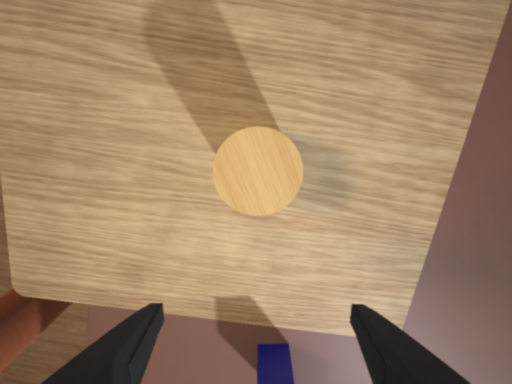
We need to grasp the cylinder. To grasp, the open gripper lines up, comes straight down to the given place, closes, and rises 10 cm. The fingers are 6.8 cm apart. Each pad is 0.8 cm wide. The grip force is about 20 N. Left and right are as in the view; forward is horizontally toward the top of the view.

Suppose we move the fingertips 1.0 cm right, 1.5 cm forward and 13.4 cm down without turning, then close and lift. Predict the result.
A finger hits the cylinder on the way in.

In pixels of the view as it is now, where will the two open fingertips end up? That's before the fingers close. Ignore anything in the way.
[229, 187] and [309, 188]

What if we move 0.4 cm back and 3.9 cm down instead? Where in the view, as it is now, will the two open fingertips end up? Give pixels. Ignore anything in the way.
[191, 266] and [323, 266]

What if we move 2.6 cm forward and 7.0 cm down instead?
[200, 193] and [314, 193]
